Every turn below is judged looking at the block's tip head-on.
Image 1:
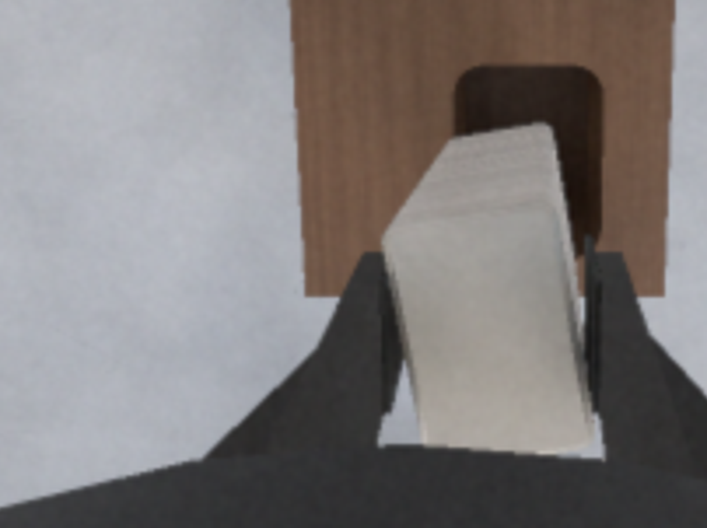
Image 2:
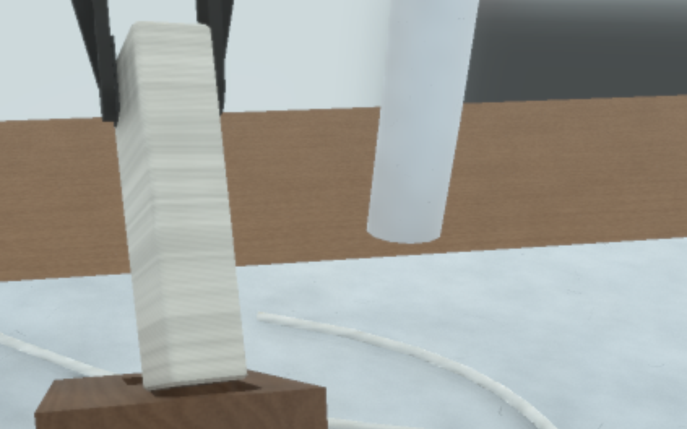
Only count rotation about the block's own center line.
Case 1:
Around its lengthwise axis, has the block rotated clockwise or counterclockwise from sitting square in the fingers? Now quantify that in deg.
10.0° clockwise
